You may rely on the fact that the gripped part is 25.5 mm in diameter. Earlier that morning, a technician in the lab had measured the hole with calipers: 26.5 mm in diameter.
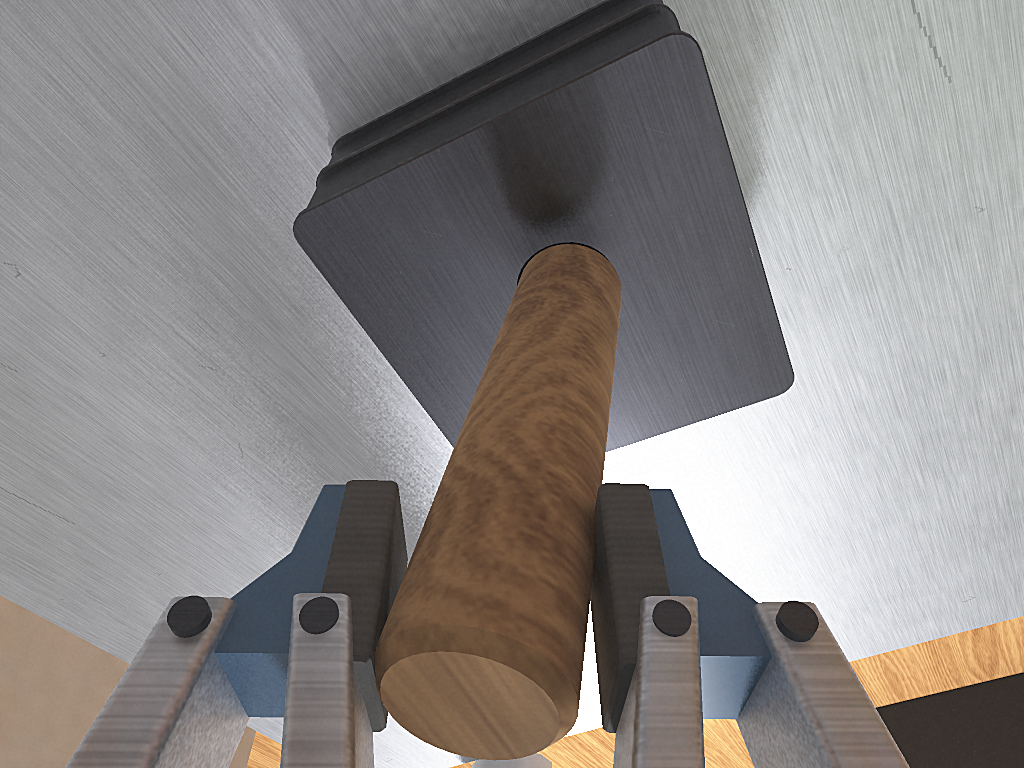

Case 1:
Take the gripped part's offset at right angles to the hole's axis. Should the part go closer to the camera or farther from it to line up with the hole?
Farther

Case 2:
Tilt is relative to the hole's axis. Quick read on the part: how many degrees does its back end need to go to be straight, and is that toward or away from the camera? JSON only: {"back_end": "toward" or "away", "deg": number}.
{"back_end": "away", "deg": 7}

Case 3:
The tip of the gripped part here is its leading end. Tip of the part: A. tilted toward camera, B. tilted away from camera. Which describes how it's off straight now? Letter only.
B

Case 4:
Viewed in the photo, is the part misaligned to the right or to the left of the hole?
Right

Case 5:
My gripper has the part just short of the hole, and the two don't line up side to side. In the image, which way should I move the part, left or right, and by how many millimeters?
Left, 1 mm

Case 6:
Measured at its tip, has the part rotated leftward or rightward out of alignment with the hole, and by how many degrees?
Rightward, 9°

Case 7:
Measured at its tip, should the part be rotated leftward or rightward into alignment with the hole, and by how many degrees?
Leftward, 9°
